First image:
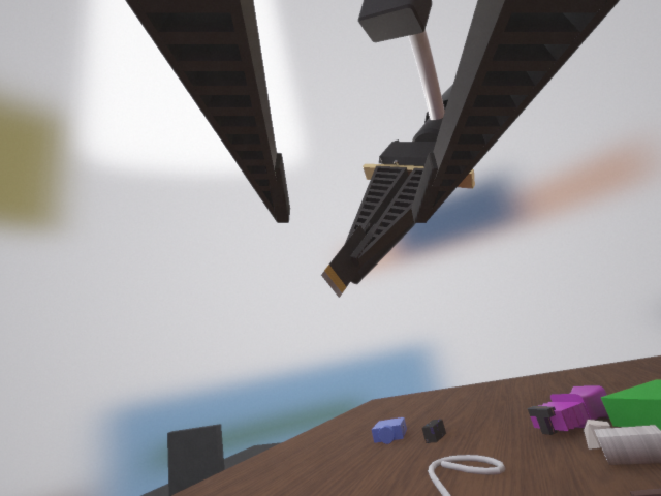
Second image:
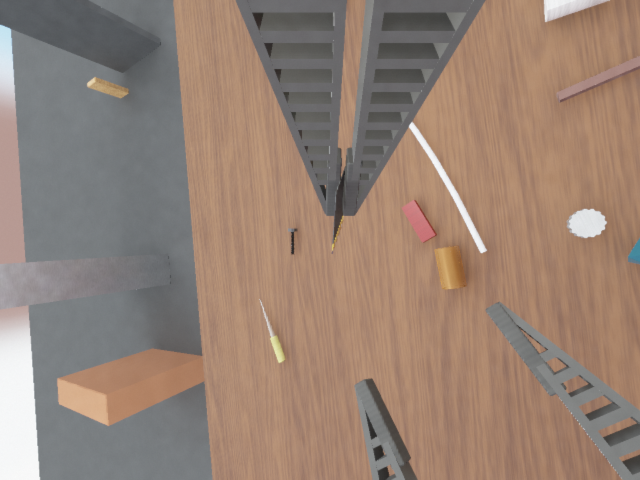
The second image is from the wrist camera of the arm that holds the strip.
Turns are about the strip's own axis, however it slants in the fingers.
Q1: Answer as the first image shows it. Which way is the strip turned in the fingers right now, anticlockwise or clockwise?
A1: Anticlockwise
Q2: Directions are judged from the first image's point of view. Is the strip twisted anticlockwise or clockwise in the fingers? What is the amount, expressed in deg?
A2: Anticlockwise, 16.7°
